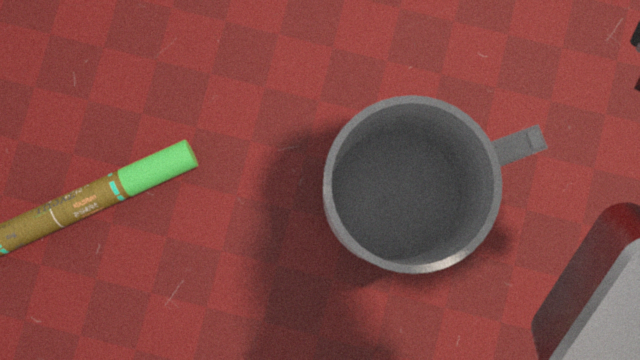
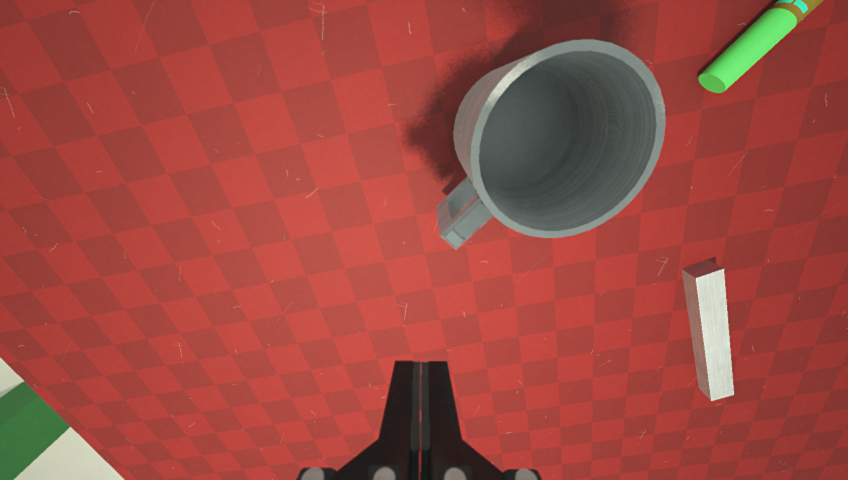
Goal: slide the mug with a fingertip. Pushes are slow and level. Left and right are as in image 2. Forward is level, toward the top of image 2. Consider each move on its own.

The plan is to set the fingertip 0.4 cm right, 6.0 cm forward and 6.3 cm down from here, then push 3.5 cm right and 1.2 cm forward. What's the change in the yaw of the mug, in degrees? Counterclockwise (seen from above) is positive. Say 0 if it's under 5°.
-16

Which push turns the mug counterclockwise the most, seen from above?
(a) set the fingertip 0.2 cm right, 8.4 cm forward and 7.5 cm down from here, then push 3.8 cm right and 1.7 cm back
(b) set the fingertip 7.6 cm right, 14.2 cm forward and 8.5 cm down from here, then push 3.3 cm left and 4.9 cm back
(b)

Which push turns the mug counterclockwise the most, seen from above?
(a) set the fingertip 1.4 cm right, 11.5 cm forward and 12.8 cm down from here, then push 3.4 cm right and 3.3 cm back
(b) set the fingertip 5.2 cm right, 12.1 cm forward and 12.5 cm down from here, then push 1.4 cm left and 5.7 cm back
(b)

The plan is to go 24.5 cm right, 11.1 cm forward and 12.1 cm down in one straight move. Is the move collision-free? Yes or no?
Yes
